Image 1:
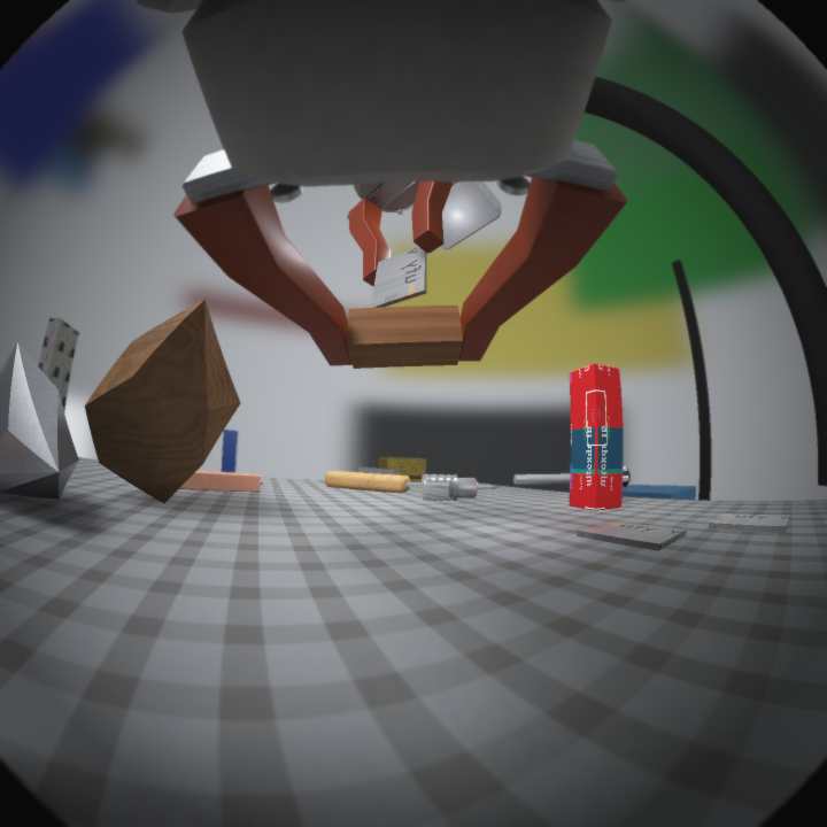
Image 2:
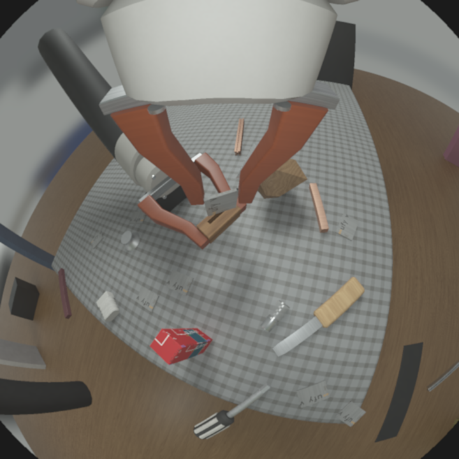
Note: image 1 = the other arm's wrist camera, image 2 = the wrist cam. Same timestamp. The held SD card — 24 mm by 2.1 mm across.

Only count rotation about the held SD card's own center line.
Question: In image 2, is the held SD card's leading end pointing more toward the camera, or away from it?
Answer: Away
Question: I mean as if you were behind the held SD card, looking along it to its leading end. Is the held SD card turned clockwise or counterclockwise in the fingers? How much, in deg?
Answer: Counterclockwise, 17°
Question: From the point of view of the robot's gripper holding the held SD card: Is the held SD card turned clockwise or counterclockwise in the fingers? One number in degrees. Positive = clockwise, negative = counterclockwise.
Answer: -17
